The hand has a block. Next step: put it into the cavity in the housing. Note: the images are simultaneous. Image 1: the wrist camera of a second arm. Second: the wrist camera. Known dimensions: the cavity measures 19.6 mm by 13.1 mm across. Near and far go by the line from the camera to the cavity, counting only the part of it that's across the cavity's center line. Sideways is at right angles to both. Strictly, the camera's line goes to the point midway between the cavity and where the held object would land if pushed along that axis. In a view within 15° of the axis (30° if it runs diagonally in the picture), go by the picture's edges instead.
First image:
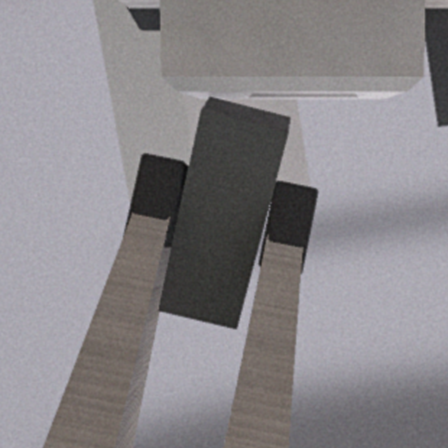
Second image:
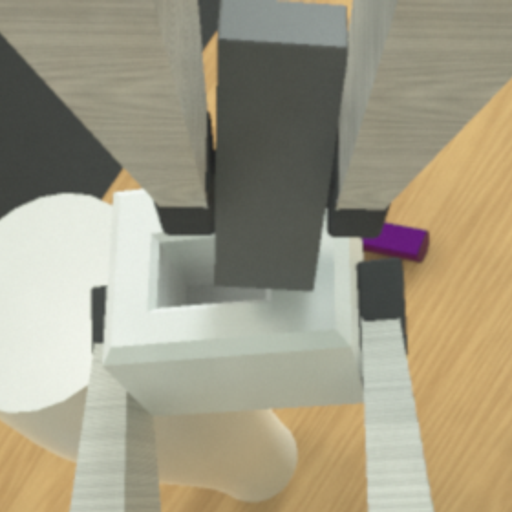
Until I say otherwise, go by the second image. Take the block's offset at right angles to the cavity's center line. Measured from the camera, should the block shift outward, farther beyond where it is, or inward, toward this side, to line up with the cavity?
Outward
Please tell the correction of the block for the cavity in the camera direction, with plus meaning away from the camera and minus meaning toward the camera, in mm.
+7 mm
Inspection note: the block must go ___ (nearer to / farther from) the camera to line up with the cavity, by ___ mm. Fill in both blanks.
Farther from, 7 mm
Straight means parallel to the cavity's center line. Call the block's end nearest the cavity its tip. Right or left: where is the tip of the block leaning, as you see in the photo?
left
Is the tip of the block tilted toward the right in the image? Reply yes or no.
no
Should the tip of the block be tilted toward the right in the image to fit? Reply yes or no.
yes
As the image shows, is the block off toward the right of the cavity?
Yes
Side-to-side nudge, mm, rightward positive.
-8 mm
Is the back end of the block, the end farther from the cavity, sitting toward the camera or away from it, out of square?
Away from it
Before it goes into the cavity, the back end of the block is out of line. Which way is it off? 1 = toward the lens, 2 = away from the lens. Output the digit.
2
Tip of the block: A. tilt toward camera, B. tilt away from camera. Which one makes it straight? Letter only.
B
